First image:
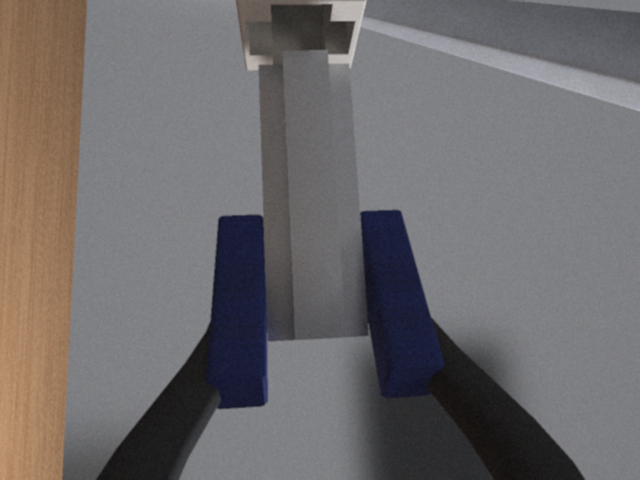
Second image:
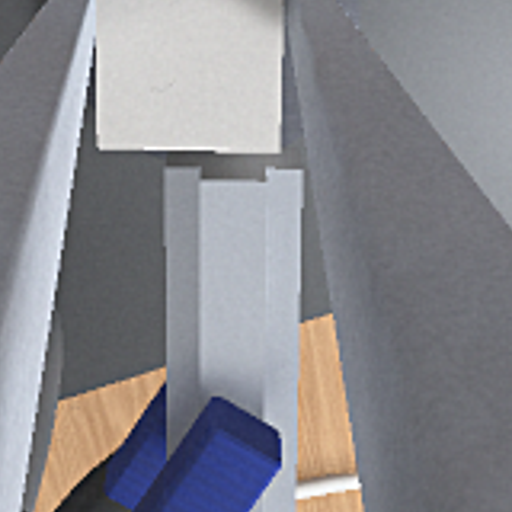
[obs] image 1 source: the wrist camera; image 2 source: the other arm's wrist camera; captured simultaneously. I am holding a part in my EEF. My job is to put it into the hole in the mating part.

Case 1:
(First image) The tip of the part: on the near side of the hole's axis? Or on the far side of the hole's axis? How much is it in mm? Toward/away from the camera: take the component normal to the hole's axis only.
Far side, 6 mm

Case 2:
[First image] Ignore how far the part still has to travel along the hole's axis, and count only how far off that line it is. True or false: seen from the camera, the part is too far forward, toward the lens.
False

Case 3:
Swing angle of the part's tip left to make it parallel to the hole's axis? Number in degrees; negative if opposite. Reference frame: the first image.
0

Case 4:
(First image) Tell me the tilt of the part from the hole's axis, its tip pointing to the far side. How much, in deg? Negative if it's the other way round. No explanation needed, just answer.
0

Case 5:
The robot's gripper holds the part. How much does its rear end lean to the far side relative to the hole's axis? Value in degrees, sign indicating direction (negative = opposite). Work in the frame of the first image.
0
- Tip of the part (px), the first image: [303, 75]
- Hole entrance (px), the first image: [300, 39]
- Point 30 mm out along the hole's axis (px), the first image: [307, 181]
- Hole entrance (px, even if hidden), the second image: [192, 122]
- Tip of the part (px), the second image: [233, 157]
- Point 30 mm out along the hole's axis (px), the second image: [191, 322]
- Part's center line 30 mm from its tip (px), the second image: [232, 355]
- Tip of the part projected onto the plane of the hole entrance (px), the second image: [234, 125]
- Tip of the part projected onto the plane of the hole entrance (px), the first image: [302, 55]
